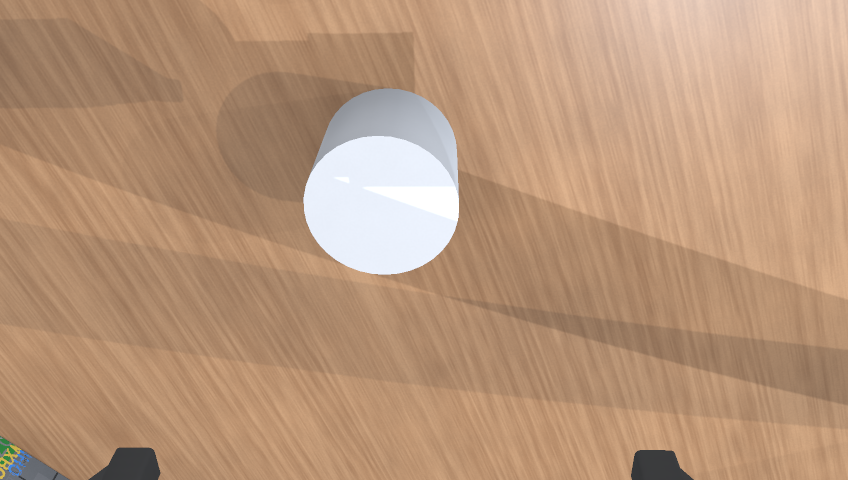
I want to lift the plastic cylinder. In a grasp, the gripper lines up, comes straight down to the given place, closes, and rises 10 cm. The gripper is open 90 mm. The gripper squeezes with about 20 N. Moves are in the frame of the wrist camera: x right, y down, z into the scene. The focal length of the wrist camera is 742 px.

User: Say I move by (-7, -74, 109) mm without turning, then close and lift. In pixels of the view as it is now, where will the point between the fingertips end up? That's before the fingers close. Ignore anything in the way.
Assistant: (386, 146)

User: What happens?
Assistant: It's held firmly, and lifts cleanly.

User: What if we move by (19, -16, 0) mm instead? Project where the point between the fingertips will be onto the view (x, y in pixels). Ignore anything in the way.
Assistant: (494, 377)

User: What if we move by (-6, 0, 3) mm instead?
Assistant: (365, 456)
